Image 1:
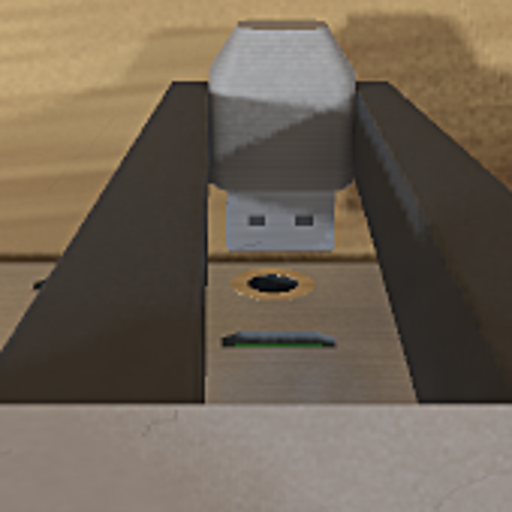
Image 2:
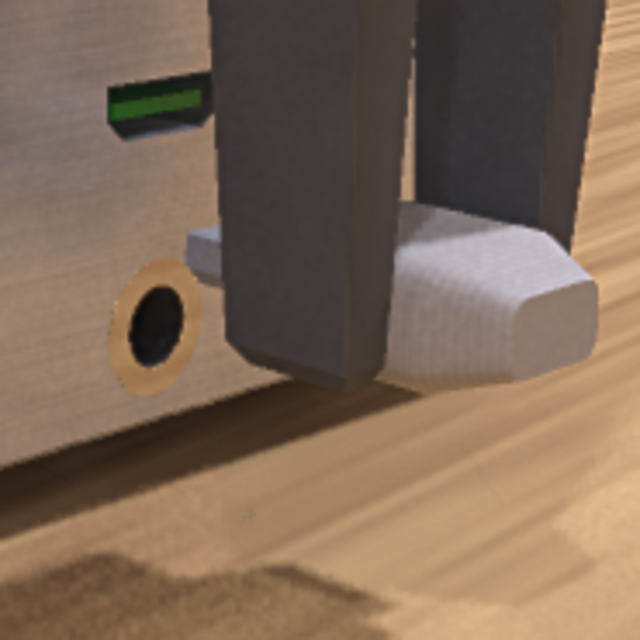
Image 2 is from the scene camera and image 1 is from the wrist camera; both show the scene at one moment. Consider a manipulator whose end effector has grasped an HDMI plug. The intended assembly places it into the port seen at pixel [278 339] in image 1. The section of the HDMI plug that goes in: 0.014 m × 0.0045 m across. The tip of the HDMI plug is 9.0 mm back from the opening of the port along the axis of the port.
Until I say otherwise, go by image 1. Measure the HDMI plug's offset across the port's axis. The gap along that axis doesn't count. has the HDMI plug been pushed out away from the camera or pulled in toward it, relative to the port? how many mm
pushed out away from the camera, 10.1 mm
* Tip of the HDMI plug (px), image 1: x=279, y=245
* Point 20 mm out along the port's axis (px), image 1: x=280, y=189
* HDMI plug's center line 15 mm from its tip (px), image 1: x=280, y=136
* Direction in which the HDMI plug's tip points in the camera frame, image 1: [0.00, 0.97, 0.26]
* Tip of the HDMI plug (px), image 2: x=239, y=246
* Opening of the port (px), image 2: x=164, y=106
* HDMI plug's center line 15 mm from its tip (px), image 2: x=390, y=286
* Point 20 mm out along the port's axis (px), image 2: x=358, y=148
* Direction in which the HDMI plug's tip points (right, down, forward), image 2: [-0.69, -0.09, 0.71]
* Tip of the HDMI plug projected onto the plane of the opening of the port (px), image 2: x=156, y=224
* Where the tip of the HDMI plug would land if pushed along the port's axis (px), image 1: x=278, y=308
